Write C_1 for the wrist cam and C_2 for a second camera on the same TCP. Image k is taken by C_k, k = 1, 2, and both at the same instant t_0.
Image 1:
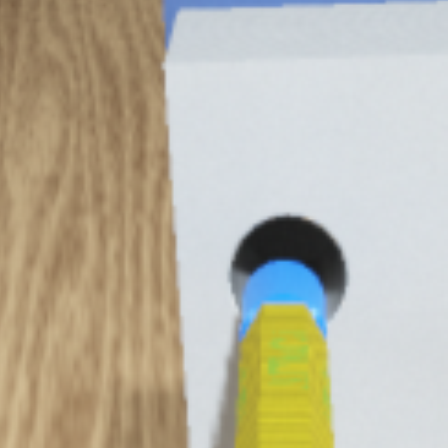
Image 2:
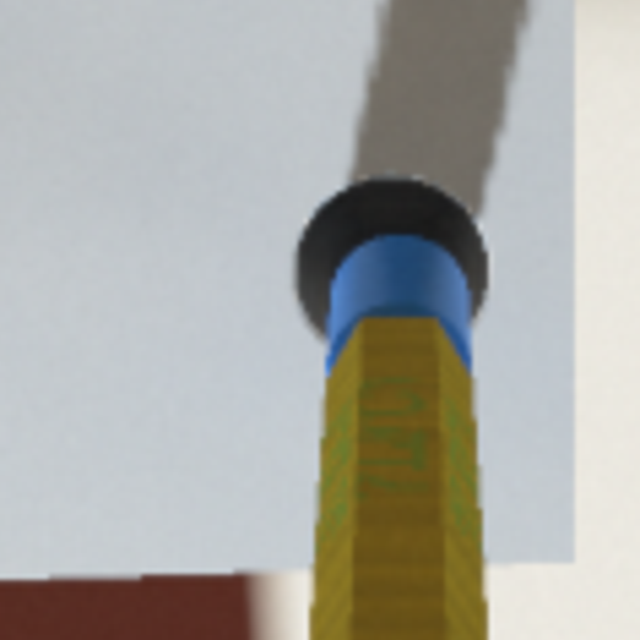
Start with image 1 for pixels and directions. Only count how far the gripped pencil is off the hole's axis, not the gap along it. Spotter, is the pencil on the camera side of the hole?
No

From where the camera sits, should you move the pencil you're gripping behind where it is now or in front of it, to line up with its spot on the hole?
In front
